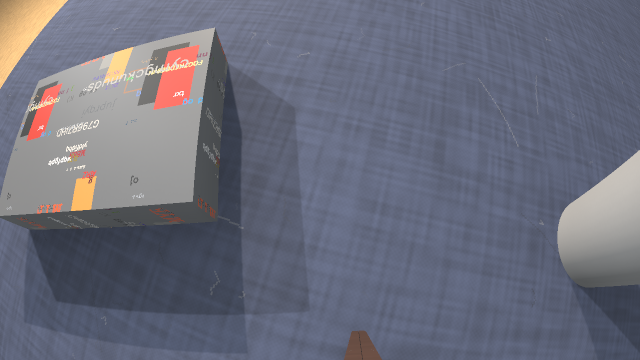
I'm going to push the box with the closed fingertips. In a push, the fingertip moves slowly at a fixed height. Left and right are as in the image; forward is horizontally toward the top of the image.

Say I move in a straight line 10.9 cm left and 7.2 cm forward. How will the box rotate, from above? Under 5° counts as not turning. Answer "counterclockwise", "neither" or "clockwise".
counterclockwise
